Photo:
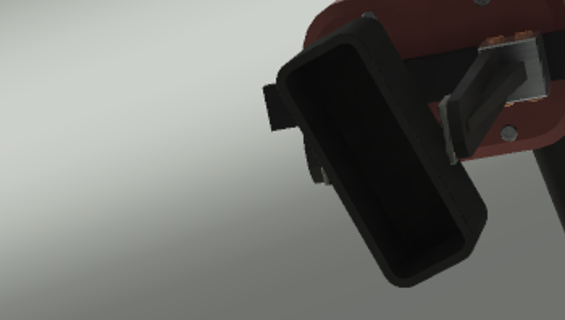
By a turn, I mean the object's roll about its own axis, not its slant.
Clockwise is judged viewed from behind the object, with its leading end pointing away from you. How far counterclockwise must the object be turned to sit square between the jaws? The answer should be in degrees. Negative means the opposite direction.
+18

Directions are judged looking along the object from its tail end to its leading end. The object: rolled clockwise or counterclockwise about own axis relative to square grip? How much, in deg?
clockwise, 18 deg
